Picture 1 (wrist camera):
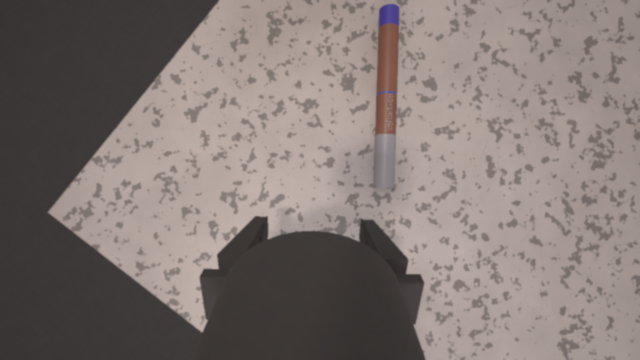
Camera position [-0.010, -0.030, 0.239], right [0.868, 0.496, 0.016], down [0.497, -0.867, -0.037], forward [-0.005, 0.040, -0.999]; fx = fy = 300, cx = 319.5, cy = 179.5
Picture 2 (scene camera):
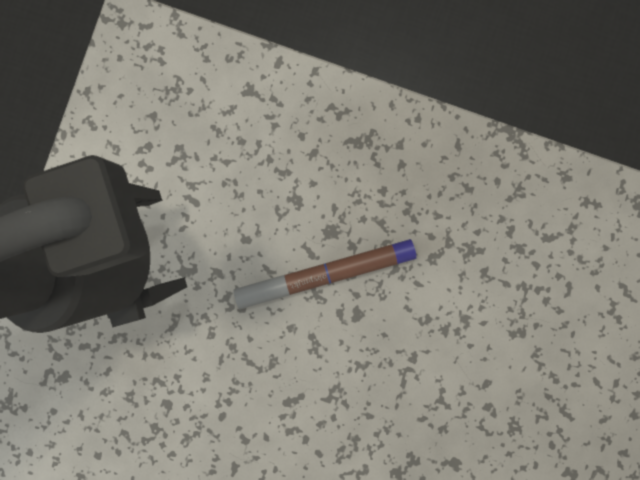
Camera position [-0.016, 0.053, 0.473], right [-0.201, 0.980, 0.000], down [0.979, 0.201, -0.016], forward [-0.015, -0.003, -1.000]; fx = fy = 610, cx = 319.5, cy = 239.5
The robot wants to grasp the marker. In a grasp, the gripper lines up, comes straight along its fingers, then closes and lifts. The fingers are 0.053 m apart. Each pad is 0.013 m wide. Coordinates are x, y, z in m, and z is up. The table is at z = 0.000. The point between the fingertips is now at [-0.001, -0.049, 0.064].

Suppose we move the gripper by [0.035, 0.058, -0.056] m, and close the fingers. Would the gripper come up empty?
No

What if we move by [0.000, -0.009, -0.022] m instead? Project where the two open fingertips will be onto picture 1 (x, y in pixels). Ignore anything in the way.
[267, 233] and [348, 235]
